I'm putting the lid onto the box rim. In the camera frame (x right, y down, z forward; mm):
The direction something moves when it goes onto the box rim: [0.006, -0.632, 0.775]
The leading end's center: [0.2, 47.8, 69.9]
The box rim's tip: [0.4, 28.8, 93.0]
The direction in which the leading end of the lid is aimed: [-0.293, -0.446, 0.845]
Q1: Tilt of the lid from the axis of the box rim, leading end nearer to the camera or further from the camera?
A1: further
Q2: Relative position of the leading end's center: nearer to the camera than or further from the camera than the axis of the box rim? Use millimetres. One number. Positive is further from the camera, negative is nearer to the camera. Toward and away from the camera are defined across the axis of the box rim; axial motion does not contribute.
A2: 0.1
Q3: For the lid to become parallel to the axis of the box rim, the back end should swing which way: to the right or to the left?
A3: left
